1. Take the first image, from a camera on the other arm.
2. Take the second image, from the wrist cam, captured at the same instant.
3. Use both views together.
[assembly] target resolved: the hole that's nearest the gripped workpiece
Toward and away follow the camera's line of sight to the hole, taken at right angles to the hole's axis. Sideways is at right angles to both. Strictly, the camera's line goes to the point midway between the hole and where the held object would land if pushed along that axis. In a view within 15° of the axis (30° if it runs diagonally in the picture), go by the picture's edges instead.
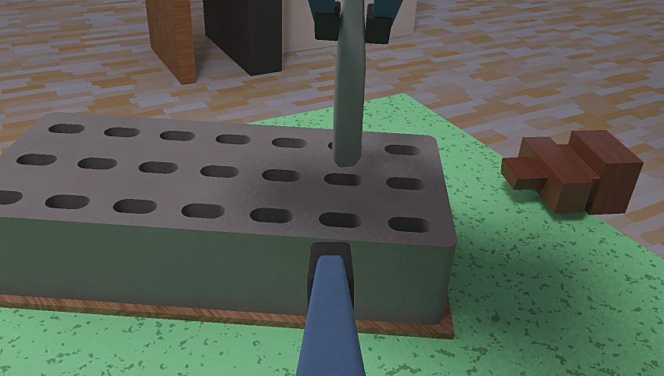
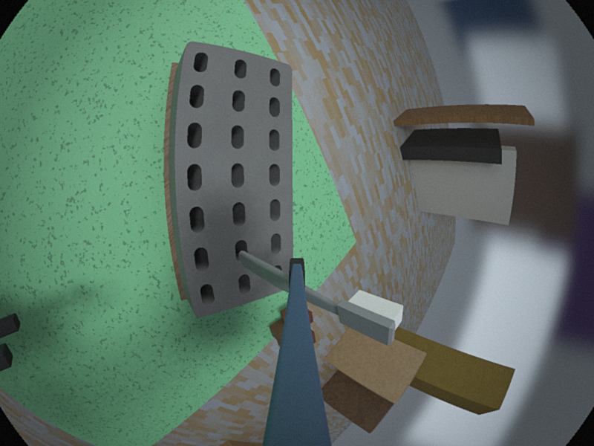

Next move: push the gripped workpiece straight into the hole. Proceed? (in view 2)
No. Turn the gripped workpiece 16° clockwise, as seen from its back end. Shift the gripped workpiece 4 mm up in the image and 3 mm away from the camera. Then guide it straight in.

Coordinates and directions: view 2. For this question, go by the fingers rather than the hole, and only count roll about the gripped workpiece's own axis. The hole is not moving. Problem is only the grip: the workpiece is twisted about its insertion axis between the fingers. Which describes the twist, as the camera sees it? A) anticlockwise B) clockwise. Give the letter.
A

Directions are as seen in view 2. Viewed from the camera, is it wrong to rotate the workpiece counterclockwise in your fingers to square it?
Yes

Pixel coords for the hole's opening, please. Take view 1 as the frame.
(343, 179)

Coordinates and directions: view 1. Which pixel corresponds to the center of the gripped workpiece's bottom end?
(346, 165)

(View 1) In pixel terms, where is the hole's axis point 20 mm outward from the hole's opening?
(345, 141)

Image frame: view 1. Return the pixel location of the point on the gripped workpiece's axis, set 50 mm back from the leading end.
(350, 57)

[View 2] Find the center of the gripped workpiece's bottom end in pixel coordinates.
(241, 257)

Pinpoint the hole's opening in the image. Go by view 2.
(241, 251)

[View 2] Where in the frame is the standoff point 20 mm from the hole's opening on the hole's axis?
(253, 258)

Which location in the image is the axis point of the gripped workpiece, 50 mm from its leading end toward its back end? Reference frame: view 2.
(282, 280)

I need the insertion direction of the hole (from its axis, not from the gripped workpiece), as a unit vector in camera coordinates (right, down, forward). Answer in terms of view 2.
[-0.63, -0.15, 0.76]

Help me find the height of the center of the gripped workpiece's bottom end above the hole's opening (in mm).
11 mm

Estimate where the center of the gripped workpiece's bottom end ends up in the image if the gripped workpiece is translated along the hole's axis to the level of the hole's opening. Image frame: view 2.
(235, 253)

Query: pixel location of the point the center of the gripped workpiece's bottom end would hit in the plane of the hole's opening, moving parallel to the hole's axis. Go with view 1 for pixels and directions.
(344, 185)
